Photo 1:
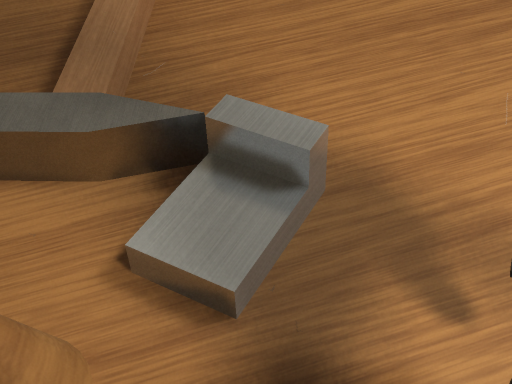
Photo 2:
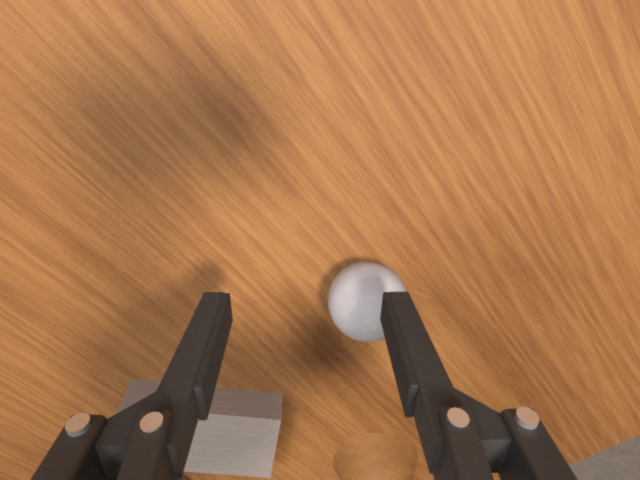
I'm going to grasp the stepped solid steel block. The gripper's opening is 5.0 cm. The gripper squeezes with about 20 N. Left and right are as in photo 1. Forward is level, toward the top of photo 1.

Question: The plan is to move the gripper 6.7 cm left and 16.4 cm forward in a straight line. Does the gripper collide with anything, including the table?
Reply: No
